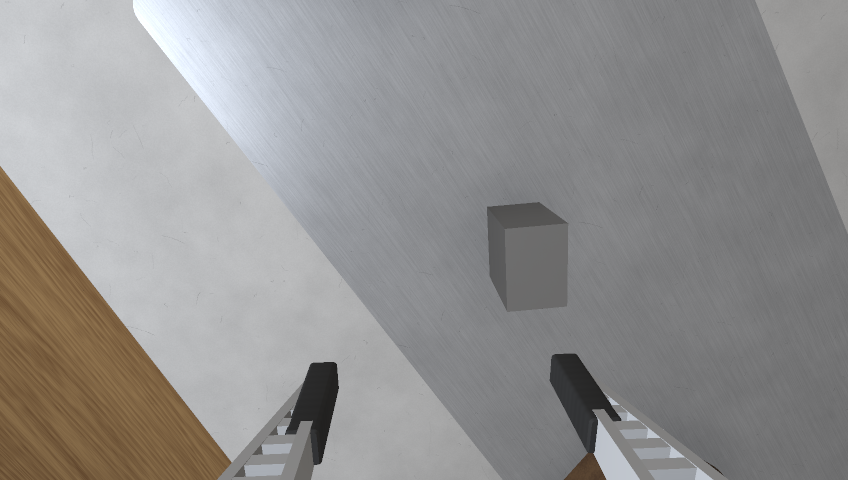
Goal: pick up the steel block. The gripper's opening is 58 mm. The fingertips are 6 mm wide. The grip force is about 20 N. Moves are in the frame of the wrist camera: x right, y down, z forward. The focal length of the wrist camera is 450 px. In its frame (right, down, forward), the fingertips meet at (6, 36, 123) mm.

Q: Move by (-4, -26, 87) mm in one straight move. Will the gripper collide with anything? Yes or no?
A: No

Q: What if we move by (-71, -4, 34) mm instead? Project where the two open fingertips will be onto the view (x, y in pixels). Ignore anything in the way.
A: (153, 335) and (321, 330)

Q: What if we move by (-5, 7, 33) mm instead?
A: (342, 366) and (510, 360)

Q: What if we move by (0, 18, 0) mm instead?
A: (338, 443) and (549, 435)

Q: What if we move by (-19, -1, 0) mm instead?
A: (269, 372) and (482, 364)

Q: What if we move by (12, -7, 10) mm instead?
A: (385, 342) and (581, 336)

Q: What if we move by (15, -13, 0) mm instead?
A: (392, 329) and (603, 322)

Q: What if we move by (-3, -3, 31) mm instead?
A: (346, 340) and (515, 334)

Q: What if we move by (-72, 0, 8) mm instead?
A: (95, 366) and (298, 359)
